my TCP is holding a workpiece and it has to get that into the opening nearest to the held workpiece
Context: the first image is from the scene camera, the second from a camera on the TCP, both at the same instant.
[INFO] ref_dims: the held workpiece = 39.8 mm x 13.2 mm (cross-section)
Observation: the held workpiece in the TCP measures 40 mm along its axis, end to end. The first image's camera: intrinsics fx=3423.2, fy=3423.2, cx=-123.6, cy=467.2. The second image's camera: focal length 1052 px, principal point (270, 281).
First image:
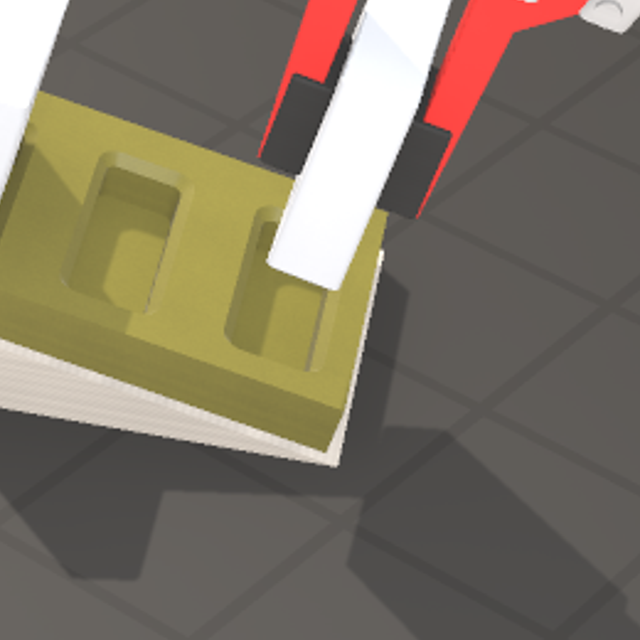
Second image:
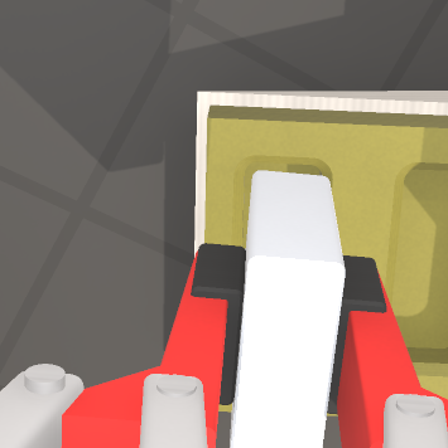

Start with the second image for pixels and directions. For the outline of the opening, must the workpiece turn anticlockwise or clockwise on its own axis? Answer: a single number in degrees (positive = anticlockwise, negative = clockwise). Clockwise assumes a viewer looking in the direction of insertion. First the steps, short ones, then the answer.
Across its leading end, its midline runs from (245, 277) to (315, 283)
Matched to the opening, that would run from (245, 278) to (315, 281)
So it's rolled about 3° clockwise
=> 3

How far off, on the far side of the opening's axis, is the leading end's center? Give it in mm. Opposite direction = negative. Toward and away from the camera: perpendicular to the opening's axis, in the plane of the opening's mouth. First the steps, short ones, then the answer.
The second image: leading end at (280, 280), opening at (278, 267)
The first image: leading end at (322, 217), opening at (289, 286)
Let g be the gap along the axis, d the offset away from the second image's camera, and s the offset to the right in the second image
s ≈ 0.3 mm
In the second image it looks 2.2 mm out along the axis: 0.38 g + 0.93 d = 2.2
In the first image it looks 13.4 mm out along the axis: 0.81 g + 0.57 d - 0.09 s = 13.4
Solving: g = 20.9 mm, d = -6.2 mm
=> -6.2
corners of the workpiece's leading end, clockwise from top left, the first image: (309, 146), (374, 171), (335, 291), (267, 265)
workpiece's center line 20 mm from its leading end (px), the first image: (359, 128)
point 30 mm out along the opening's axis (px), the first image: (343, 157)
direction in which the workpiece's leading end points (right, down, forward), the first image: [-0.24, 0.72, 0.65]
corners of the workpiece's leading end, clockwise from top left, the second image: (255, 171), (328, 177), (303, 380), (236, 374)
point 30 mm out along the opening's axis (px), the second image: (280, 334)
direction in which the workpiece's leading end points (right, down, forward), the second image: [0.00, -0.39, 0.92]
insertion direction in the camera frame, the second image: [0.00, -0.39, 0.92]
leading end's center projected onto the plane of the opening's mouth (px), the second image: (279, 238)
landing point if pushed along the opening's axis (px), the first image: (284, 306)
